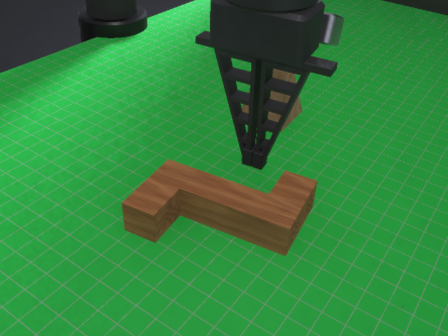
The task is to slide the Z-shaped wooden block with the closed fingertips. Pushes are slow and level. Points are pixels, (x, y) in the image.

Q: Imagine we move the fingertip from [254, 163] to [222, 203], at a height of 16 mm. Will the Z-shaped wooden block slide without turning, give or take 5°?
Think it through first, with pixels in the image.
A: In the image, it goes mostly down.
The center of mass is at [223, 204].
The push's line passes through the center of mass.
Pushing down, through the center of mass, slides it with almost no turn.
Answer: Yes.
